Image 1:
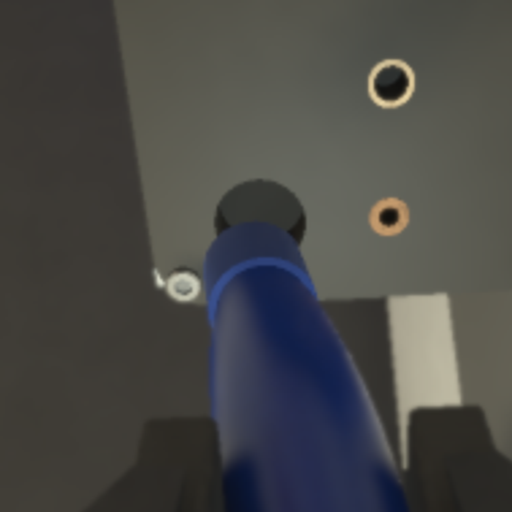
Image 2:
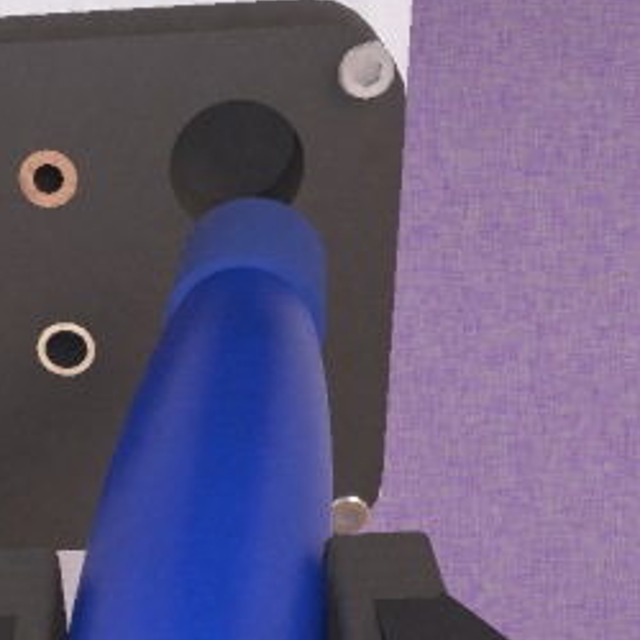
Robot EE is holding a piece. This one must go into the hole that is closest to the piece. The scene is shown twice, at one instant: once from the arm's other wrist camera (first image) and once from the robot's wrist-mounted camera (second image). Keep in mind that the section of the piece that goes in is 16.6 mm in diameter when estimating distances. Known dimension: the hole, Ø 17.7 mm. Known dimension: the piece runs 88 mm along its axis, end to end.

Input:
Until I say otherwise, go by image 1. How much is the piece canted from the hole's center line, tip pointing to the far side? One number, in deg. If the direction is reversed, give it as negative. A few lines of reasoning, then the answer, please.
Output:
Tip at (252, 267)
50 mm back along its center line: (296, 435)
If it were straight, that would be at (239, 454)
The difference has a component of 19.4 px to the near side
At about 6.79 px/mm, that's 19.4 / 6.79 = 2.9 mm
Its back end leans asin(2.9 / 50) = 3° that way, so its tip points to the far side
=> 3
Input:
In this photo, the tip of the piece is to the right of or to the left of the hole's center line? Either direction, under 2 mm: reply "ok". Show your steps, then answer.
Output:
Tip at (252, 267), hole at (260, 223)
Gap along the axis ≈ 25.2 mm
Pushed straight in, it lands at (256, 209)
Its miss has a component of 4.2 px left
Scale that way ≈ 5.24 px/mm
Offset = 4.2 / 5.24 = 0.8 mm
=> ok
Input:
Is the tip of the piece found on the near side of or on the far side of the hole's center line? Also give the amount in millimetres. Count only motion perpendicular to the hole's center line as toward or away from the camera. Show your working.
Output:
Image 1: tip at (252, 267), hole at (260, 223)
Image 2: tip at (253, 264), hole at (236, 168)
Let g be the gap along the axis, d the offset away from image 1's camera, and s the offset to the right in image 1
s ≈ -0.8 mm
In image 1 it looks 7.2 mm out along the axis: 0.39 g + 0.92 d + 0.01 s = 7.2
In image 2 it looks 10.8 mm out along the axis: 0.31 g - 0.91 d - 0.27 s = 10.8
Solving: g = 25.5 mm, d = -3.0 mm
=> 3.0 mm to the near side
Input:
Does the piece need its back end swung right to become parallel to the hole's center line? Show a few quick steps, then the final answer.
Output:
Tip at (252, 267)
50 mm back along its center line: (296, 435)
If it were straight, that would be at (239, 454)
The difference has a component of 54.6 px right
At about 8.54 px/mm, that's 54.6 / 8.54 = 6.4 mm
Its back end leans asin(6.4 / 50) = 7° that way, so its tip points left
=> No
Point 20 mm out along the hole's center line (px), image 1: (257, 269)
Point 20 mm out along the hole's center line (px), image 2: (246, 223)
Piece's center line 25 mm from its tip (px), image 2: (237, 373)
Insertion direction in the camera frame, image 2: [0.01, -0.56, 0.83]
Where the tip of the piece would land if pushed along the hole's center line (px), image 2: (240, 190)
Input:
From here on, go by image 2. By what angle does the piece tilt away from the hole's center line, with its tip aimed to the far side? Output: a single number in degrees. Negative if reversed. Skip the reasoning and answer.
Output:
-1
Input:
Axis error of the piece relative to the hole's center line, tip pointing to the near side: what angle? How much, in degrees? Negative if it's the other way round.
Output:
1
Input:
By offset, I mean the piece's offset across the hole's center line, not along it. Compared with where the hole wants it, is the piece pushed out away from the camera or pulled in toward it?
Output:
Pushed out
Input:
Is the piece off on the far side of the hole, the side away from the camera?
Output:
Yes
